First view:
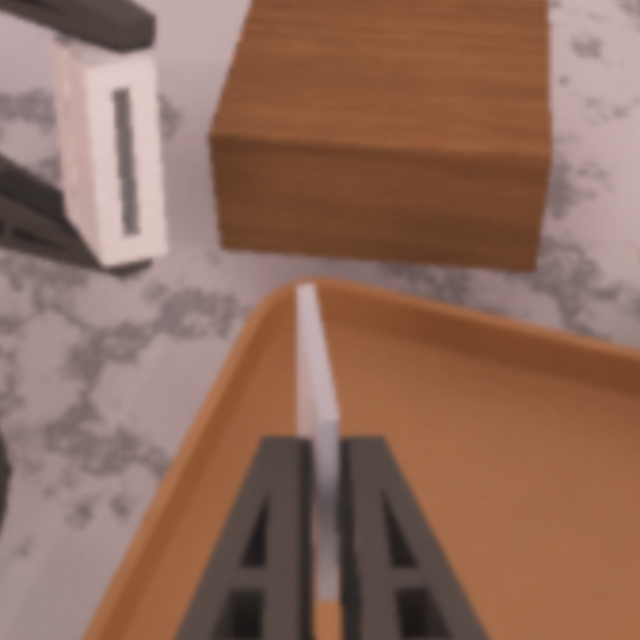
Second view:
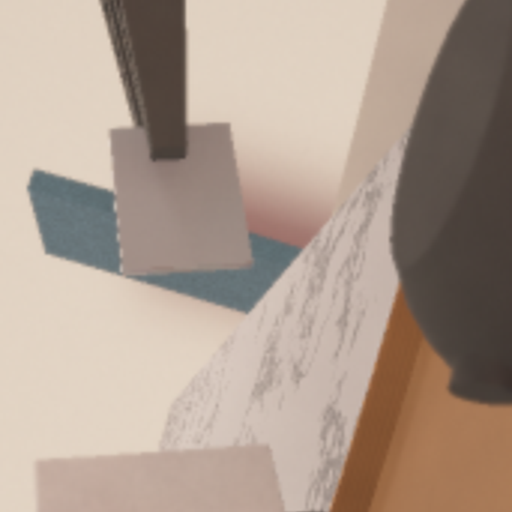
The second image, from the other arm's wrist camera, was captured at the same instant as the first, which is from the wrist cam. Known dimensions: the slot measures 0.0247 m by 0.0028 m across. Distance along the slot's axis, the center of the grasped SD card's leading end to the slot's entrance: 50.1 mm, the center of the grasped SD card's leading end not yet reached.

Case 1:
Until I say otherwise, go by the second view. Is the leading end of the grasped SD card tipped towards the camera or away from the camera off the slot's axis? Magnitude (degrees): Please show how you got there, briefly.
Leading end at (187, 269)
20 mm back along its center line: (175, 178)
If it were straight, that would be at (173, 202)
The difference has a component of 27.6 px towards the camera
At about 3.99 px/mm, that's 27.6 / 3.99 = 6.9 mm
Its tail end leans asin(6.9 / 20) = 20° that way, so its leading end points away from the camera
Answer: away, 20°
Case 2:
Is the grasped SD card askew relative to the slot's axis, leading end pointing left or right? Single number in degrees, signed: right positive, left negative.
-3
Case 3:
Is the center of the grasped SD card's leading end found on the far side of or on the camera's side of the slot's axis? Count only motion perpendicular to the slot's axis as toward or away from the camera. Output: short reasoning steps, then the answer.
The second view: leading end at (187, 269), slot at (151, 475)
The first view: leading end at (304, 368), slot at (127, 164)
Let g be the gap along the axis, d the offset away from the second view's camera, and s the offset to the right in the second view
s ≈ 11.3 mm
In the second view it looks 36.1 mm out along the axis: 0.82 g - 0.57 d + 0.03 s = 36.1
In the first view it looks 34.3 mm out along the axis: 0.42 g + 0.65 d + 0.63 s = 34.3
Solving: g = 50.2 mm, d = 9.4 mm
Answer: far side
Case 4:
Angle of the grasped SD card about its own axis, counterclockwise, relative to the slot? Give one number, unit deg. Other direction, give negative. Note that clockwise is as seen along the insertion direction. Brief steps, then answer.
Across its leading end, its midline runs from (122, 274) to (252, 265)
Matched to the slot, that would run from (122, 273) to (251, 266)
So it's rolled about 2° clockwise
Answer: -2
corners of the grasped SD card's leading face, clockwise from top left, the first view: (296, 284), (313, 284), (312, 447), (296, 447)
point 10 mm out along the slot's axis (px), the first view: (146, 185)
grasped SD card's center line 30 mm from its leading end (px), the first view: (326, 504)
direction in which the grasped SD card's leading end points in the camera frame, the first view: [-0.14, -0.42, 0.90]
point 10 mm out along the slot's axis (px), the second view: (143, 420)
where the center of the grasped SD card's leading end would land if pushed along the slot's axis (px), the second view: (234, 496)
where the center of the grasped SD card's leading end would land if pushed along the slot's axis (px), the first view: (175, 231)
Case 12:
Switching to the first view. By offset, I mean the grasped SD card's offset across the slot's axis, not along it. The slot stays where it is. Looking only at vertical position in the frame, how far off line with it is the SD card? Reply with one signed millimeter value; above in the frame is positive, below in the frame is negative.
-12.8 mm
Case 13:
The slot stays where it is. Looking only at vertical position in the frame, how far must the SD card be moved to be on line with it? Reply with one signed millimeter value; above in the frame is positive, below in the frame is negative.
+12.8 mm
